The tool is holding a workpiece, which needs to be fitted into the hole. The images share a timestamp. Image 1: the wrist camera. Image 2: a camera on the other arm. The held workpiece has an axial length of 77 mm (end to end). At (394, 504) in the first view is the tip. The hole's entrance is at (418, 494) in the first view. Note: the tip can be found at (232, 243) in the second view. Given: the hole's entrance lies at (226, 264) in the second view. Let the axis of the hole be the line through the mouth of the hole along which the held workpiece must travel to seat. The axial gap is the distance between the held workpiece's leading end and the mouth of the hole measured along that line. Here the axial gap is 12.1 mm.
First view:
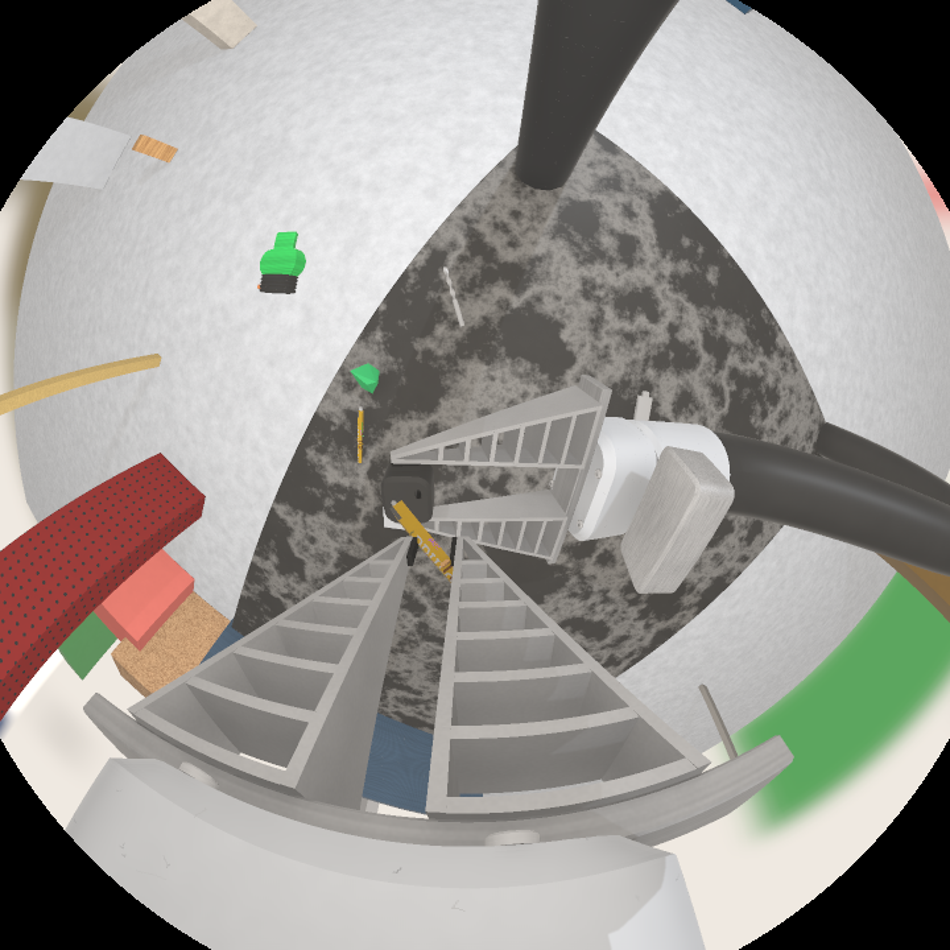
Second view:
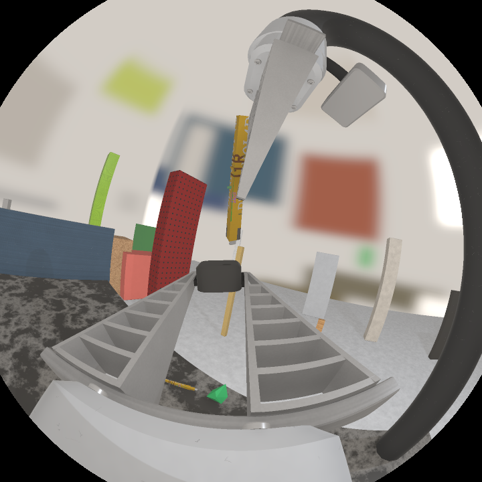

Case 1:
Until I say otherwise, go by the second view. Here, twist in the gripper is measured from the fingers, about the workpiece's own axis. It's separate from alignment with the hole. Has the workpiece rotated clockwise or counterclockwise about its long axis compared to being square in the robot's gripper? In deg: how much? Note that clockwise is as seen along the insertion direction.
Hard to tell from this view: somewhere between 9° clockwise and 22° counterclockwise. A closer look or another angle would help.
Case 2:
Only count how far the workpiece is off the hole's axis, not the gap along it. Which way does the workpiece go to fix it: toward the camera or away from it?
Toward the camera, 9 mm.
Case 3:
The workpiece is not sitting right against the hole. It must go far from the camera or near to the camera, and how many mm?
Near to the camera, by 9 mm.
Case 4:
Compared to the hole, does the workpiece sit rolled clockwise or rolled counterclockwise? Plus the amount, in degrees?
Can't tell exactly from this view: somewhere between 7° counterclockwise and 38° counterclockwise. I'd look again from closer, or from another side.
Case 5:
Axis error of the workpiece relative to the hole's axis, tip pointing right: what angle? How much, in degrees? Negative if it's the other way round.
-3
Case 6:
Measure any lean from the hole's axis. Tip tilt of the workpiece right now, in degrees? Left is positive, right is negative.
+3°
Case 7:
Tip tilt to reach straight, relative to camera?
34° toward the camera.
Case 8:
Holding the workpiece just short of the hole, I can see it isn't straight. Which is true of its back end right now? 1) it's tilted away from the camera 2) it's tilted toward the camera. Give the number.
2
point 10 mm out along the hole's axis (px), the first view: (415, 508)
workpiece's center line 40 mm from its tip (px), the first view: (442, 561)
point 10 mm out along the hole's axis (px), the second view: (226, 248)
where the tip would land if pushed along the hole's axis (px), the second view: (232, 261)
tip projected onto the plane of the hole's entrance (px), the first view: (399, 487)
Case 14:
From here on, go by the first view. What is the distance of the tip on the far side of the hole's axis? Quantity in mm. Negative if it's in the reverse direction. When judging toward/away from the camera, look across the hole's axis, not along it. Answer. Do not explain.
-2
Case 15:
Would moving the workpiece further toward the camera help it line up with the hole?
No
